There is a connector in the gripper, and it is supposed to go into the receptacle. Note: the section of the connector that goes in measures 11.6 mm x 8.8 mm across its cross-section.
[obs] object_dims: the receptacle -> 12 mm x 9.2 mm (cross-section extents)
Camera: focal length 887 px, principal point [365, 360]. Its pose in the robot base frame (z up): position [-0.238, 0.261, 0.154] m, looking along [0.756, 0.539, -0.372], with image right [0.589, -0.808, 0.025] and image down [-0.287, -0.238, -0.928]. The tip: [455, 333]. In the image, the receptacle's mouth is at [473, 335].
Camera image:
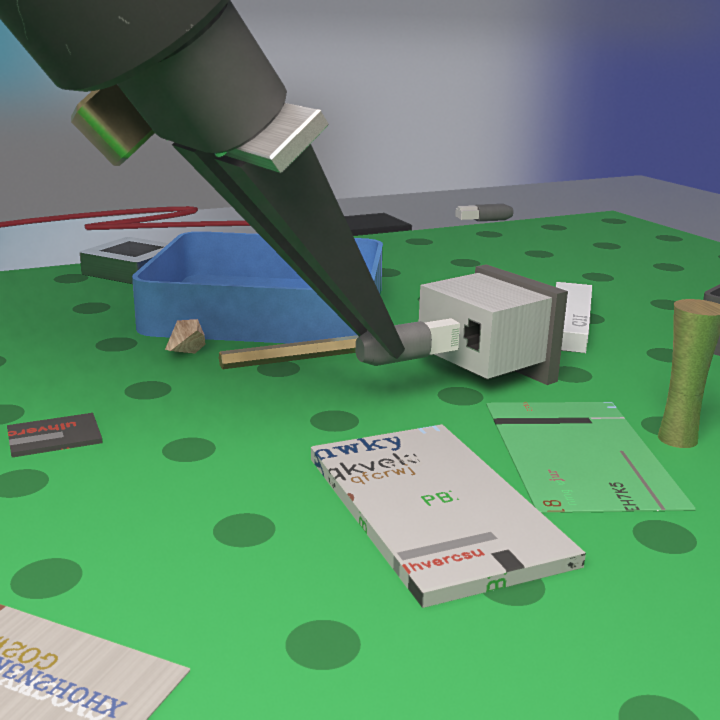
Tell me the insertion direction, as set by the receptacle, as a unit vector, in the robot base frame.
[0.96, -0.29, 0.00]
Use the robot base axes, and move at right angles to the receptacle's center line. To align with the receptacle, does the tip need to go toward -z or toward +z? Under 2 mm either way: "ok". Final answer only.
ok
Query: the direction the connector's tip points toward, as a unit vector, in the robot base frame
[0.89, -0.45, 0.01]
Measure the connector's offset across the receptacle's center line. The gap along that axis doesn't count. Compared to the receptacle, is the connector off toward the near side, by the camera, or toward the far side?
Toward the far side, 2.1 mm.
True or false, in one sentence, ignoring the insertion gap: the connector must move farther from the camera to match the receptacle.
False, it must not move farther from the camera.
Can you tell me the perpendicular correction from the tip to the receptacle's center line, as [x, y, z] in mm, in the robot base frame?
[-0.9, -2.9, -1.4]
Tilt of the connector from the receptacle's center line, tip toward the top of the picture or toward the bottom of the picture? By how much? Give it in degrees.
down, 4 degrees
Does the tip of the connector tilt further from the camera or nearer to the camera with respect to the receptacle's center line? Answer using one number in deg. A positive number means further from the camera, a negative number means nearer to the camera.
-9
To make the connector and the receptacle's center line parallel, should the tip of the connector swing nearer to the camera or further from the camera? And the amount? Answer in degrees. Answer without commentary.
further, 9 degrees
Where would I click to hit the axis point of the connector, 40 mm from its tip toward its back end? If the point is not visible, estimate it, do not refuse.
[369, 348]
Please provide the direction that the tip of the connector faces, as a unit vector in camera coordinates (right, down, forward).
[0.89, -0.15, 0.43]
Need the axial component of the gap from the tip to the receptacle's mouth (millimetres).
7.9 mm
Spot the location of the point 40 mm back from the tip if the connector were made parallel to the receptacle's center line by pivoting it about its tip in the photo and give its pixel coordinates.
[379, 353]
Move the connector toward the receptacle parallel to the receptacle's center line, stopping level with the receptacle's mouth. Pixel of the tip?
[469, 330]
